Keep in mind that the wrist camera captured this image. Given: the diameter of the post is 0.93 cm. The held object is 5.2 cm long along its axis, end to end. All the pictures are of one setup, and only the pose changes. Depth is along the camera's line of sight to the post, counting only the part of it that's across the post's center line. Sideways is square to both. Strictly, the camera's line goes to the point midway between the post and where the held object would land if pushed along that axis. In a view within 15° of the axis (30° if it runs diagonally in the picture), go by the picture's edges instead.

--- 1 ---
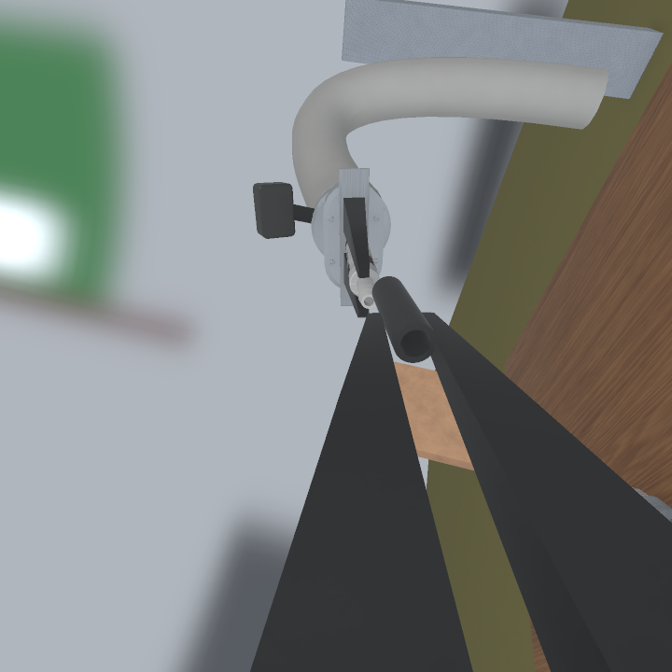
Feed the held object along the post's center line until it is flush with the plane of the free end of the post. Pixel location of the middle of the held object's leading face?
(385, 284)

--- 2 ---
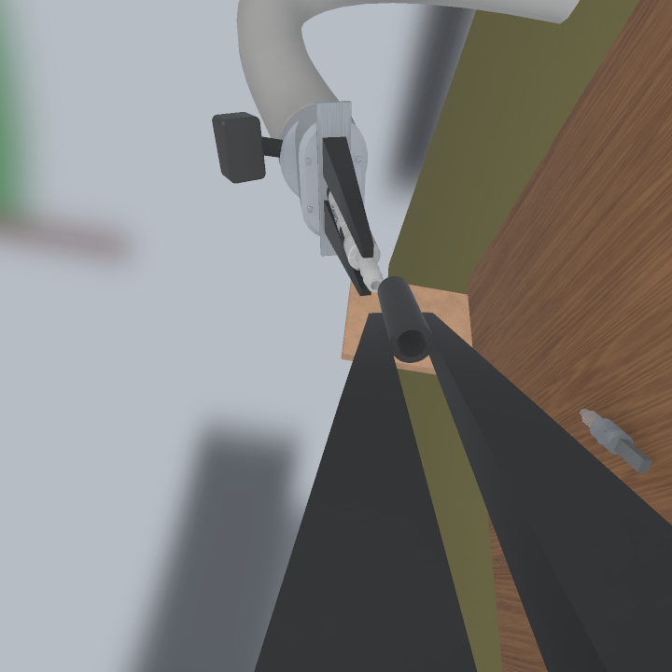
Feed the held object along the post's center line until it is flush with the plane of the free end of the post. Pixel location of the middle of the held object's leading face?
(390, 284)

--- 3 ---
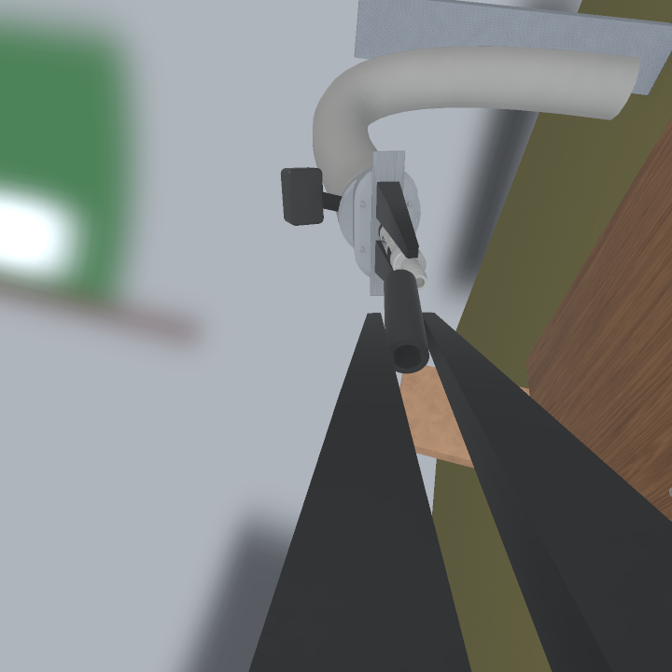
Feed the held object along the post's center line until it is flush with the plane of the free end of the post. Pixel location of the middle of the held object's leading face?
(398, 281)
